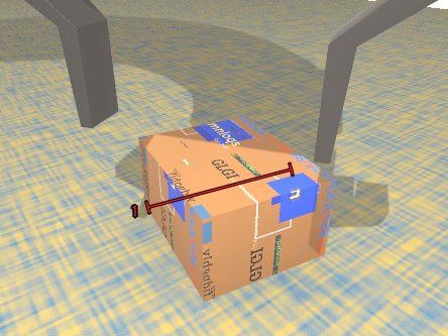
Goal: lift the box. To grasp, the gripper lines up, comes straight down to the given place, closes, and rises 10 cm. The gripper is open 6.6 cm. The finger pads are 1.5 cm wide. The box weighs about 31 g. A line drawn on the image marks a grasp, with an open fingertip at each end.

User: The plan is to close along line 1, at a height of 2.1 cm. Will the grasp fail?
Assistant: No
